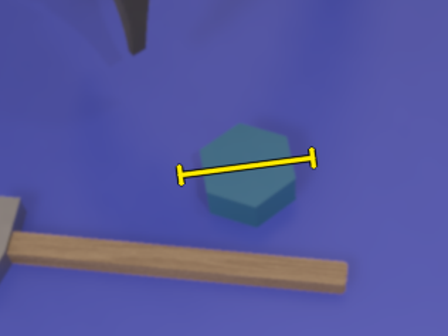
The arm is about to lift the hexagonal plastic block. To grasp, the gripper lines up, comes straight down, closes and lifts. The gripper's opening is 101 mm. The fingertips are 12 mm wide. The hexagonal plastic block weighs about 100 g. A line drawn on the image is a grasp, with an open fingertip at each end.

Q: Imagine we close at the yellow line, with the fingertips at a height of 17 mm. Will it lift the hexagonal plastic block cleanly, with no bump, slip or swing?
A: Yes
